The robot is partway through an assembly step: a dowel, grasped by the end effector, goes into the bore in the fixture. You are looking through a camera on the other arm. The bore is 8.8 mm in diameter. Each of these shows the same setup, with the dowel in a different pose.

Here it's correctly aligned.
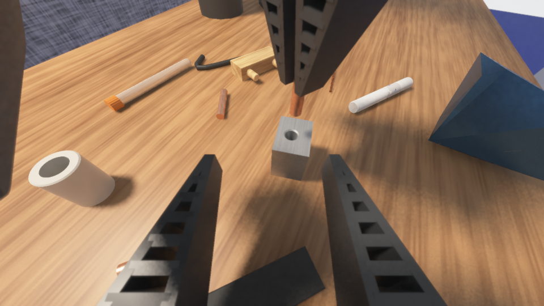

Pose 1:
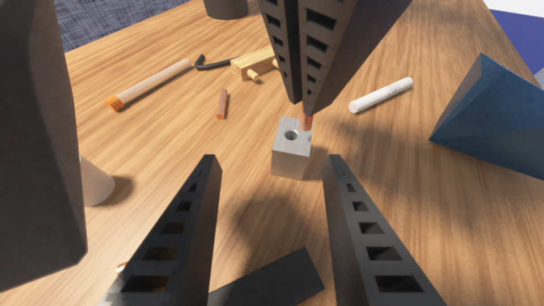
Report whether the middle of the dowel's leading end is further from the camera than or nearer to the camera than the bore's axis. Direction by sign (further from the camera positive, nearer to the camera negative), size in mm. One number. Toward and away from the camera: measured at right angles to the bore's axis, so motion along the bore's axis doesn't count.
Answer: -2

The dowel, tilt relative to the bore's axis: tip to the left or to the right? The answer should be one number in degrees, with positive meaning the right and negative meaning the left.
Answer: 5

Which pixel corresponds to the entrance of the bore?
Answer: x=291, y=134

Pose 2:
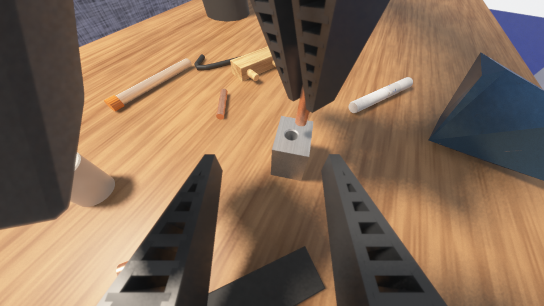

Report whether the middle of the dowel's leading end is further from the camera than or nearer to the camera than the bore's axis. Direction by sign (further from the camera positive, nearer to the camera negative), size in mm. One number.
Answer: 1

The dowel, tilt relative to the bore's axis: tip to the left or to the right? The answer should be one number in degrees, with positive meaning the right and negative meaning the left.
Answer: -1

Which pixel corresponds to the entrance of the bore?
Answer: x=291, y=134
